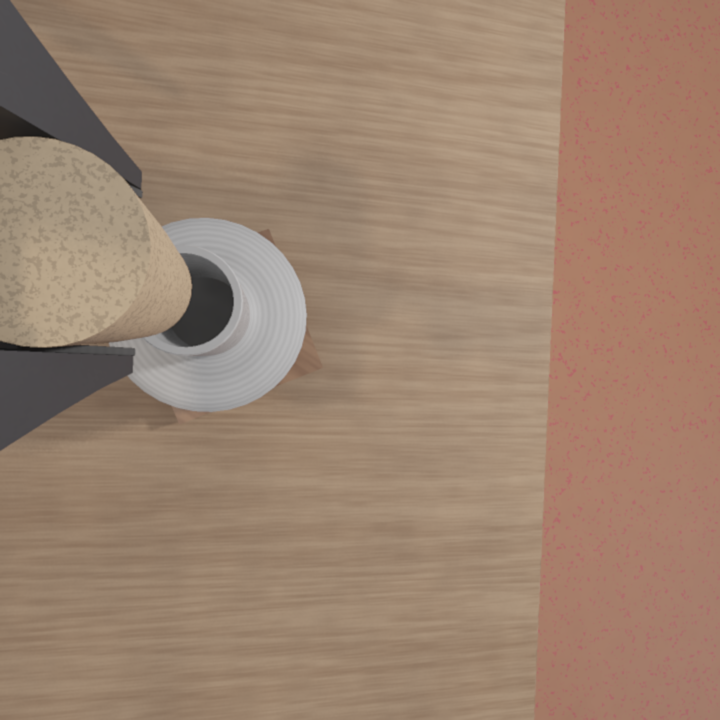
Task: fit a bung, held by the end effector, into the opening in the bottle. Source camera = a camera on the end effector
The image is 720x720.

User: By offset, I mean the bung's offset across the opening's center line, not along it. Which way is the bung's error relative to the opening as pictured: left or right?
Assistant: Left

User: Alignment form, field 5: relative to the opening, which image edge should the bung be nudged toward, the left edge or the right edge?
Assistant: Right edge
